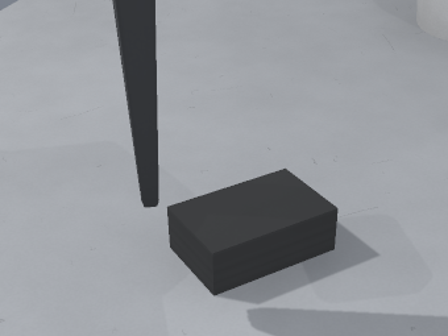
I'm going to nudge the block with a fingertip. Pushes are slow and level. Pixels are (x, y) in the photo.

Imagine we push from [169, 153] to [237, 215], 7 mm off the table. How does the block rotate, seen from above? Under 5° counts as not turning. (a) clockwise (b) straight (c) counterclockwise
b
